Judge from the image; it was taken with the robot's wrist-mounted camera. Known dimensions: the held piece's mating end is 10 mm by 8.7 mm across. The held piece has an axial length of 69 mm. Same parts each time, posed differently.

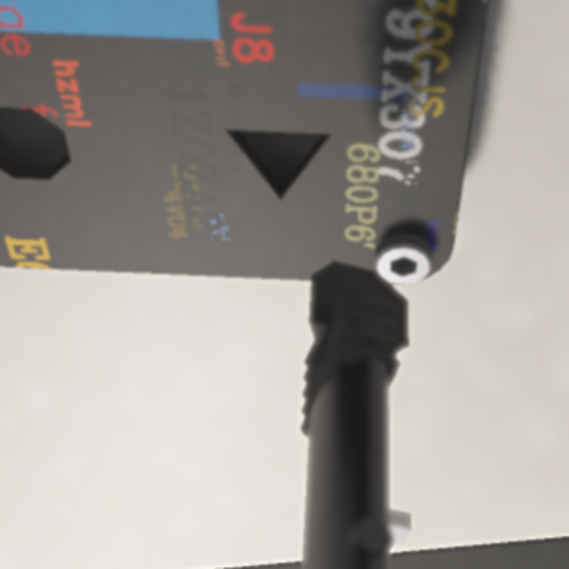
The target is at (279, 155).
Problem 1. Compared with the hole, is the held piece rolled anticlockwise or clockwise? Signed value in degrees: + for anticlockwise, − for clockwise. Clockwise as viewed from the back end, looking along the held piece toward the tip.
-18
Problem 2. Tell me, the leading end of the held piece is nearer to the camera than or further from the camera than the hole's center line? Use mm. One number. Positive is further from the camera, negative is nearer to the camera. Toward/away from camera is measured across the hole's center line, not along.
7
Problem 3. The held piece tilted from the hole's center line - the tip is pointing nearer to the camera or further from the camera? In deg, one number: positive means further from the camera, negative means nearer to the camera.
2

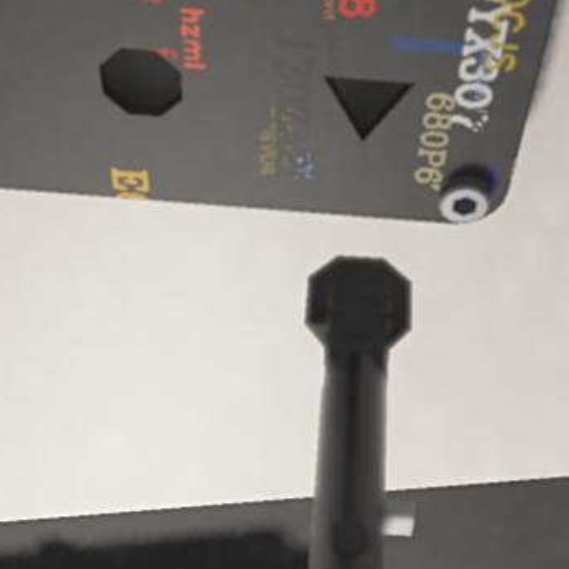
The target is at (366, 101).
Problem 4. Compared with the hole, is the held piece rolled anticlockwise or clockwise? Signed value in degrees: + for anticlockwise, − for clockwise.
2
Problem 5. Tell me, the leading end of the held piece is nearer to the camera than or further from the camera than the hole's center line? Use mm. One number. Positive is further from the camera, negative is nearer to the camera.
-2
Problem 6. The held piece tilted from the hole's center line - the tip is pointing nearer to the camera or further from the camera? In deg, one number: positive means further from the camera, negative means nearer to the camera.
0

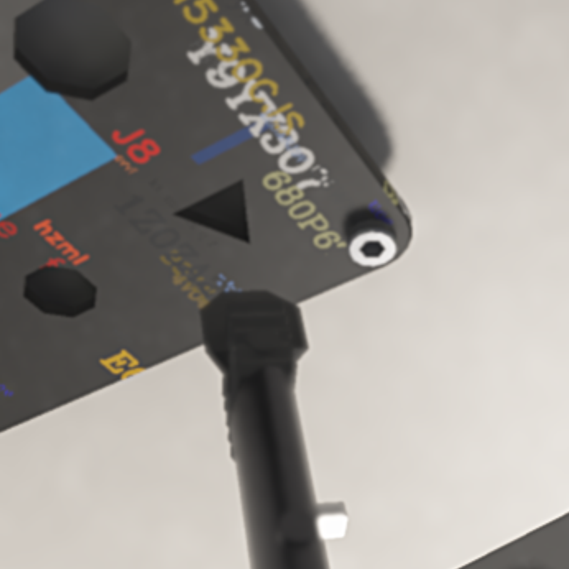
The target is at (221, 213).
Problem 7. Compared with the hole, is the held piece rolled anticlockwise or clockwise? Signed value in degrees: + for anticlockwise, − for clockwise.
-38
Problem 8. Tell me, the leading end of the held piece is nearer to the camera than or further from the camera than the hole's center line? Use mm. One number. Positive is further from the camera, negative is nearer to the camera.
-9
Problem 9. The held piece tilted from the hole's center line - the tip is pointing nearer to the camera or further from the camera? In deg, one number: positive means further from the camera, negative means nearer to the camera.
6

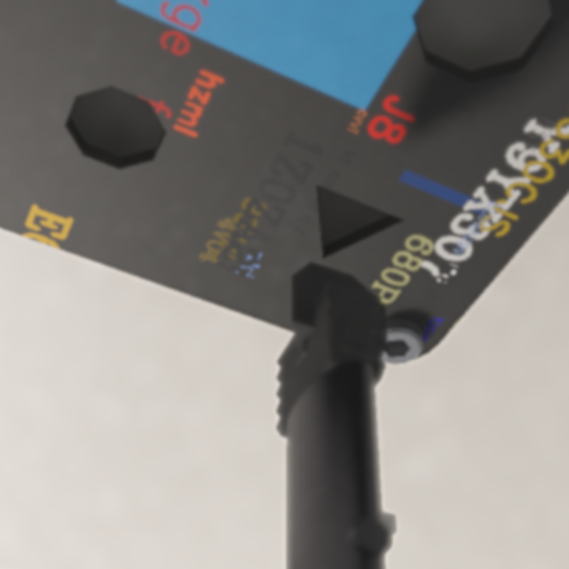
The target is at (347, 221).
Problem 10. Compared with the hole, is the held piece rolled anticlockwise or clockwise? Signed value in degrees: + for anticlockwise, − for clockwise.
2
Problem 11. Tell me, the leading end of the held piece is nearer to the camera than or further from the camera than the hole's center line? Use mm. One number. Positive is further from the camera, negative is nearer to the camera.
-1
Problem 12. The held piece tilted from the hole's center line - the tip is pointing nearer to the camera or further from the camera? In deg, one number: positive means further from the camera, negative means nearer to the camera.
-1

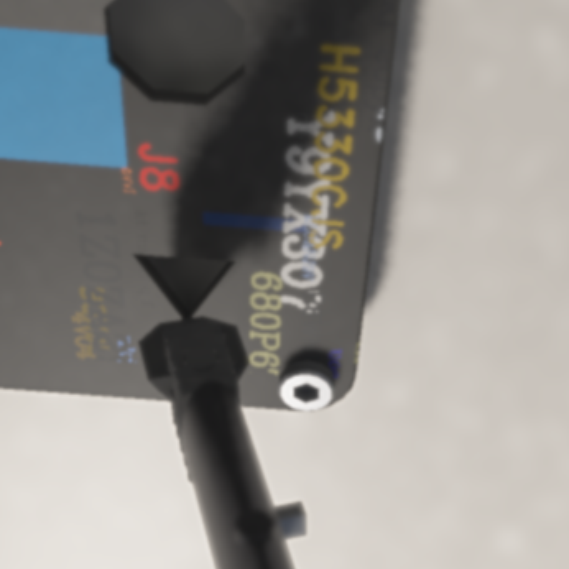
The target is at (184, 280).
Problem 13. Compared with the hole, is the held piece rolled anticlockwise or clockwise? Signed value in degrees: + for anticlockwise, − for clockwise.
3
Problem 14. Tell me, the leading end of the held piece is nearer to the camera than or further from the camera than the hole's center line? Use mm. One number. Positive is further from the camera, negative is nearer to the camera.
4
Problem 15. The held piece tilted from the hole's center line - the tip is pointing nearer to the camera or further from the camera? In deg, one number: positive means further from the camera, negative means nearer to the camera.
8

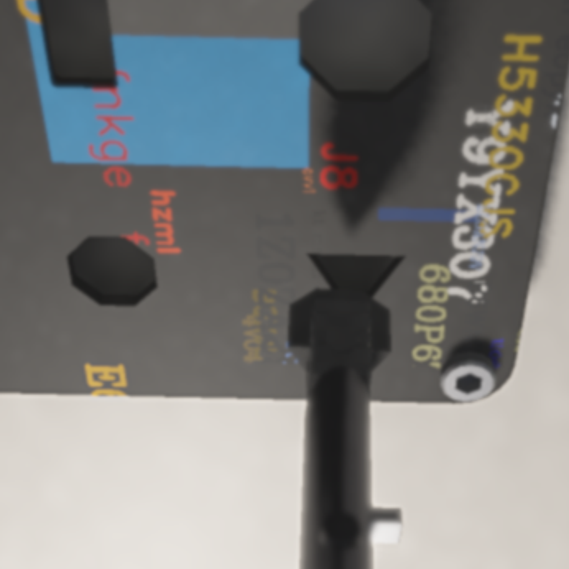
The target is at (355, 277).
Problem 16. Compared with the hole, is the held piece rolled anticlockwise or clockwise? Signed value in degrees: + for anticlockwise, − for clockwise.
-2
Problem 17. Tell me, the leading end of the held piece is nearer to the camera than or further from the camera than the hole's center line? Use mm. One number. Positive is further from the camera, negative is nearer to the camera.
-1
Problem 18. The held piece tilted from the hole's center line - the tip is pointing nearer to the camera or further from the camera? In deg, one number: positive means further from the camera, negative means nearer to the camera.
-3
